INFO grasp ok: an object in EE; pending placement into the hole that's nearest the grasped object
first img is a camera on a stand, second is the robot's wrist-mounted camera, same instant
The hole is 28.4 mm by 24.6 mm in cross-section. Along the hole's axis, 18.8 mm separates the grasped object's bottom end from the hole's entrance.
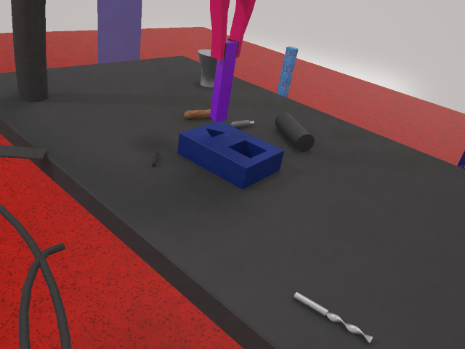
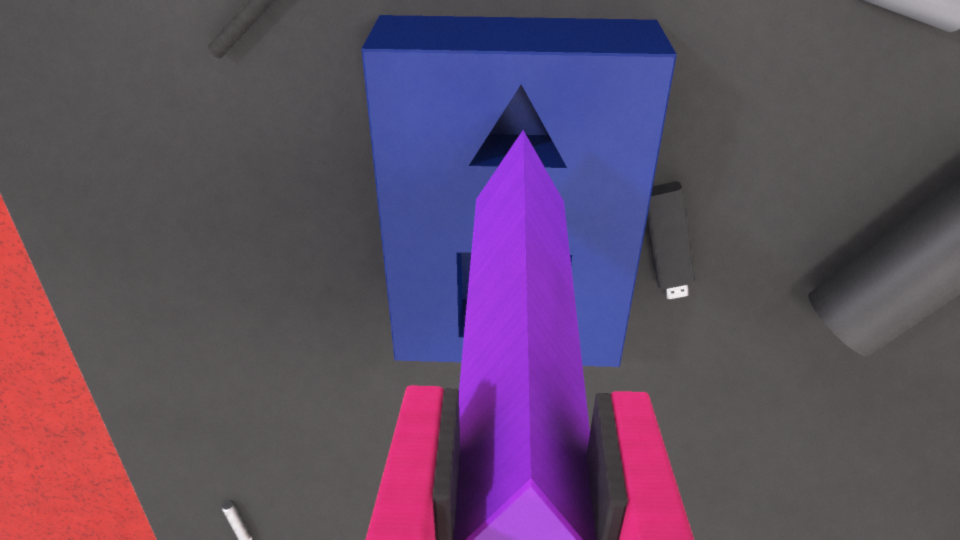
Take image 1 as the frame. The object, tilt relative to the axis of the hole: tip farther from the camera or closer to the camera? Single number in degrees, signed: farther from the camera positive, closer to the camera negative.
0
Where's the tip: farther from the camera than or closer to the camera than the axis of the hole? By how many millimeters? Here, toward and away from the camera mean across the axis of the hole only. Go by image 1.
0.2 mm closer
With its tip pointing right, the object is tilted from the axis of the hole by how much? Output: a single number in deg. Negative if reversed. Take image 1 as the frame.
0
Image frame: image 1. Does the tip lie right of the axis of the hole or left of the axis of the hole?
Right
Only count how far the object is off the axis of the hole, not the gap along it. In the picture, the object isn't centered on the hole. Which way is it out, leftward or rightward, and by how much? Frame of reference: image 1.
Rightward, 1.0 mm
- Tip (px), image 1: (217, 119)
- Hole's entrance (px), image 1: (214, 132)
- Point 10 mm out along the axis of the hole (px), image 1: (215, 125)
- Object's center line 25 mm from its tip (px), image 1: (219, 101)
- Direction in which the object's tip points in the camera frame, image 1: [-0.14, 0.86, 0.49]
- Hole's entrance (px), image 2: (518, 140)
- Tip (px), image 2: (520, 176)
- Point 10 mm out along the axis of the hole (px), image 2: (519, 157)
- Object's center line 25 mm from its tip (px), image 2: (521, 230)
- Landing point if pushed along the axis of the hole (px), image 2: (520, 143)
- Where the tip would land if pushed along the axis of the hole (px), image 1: (215, 132)
